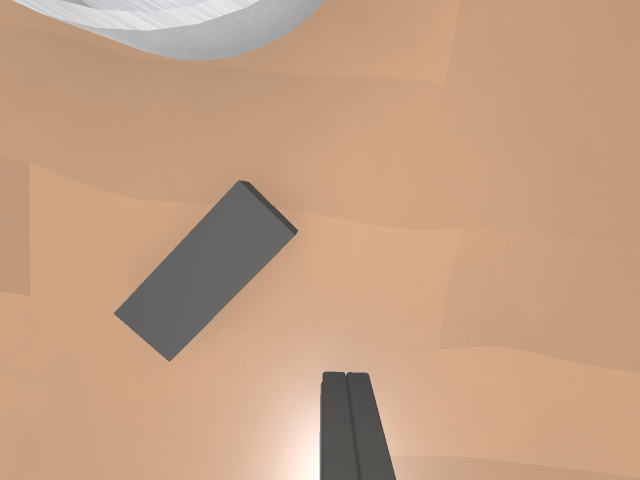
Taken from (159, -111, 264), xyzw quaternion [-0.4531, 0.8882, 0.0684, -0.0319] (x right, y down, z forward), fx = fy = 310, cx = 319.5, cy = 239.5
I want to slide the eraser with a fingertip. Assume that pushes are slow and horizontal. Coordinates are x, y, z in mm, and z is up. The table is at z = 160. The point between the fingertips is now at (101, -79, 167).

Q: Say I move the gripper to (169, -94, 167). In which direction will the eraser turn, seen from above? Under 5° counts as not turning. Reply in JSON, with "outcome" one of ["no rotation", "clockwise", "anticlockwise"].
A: {"outcome": "anticlockwise"}

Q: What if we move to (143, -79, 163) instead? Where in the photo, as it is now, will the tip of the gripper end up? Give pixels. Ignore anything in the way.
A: (272, 292)
